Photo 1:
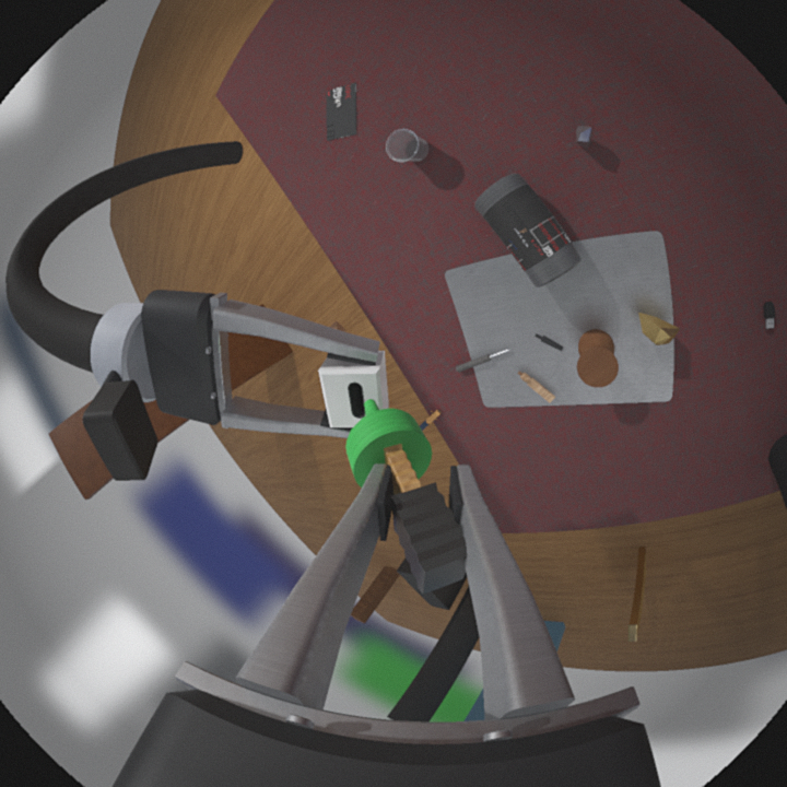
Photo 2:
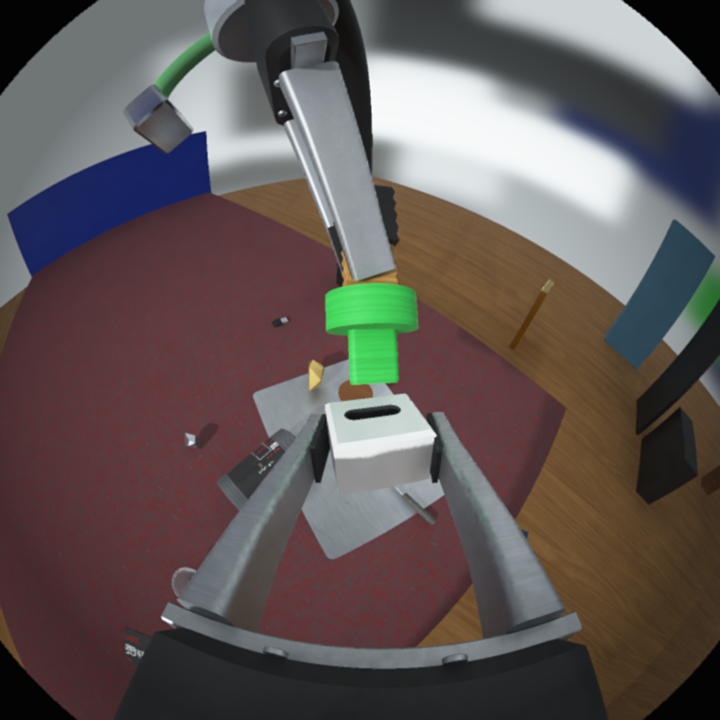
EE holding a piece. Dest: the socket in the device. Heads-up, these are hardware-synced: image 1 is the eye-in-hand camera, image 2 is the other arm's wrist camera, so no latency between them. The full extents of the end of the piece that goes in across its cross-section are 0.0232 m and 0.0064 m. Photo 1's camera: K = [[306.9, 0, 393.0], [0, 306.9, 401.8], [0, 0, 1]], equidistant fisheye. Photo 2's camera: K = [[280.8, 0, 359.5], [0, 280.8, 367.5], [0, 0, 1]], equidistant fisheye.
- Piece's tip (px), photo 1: (371, 414)
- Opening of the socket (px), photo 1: (356, 401)
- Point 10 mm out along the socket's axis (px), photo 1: (353, 410)
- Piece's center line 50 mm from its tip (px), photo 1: (400, 478)
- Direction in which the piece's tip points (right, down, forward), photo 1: [-0.32, -0.55, 0.77]
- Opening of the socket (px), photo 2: (373, 412)
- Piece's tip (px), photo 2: (374, 383)
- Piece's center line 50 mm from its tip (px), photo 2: (370, 278)
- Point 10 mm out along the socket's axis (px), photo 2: (372, 392)
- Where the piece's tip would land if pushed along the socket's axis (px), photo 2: (374, 400)
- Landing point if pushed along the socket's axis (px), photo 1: (373, 405)
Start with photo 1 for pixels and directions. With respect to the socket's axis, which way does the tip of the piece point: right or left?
Left
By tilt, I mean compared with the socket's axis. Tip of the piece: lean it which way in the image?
Right
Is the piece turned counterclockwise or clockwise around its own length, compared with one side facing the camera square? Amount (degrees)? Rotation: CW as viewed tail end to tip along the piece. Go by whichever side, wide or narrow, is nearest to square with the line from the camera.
Clockwise, 13°
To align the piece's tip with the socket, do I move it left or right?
Left
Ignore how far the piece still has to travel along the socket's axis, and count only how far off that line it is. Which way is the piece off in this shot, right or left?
It's off to the right.
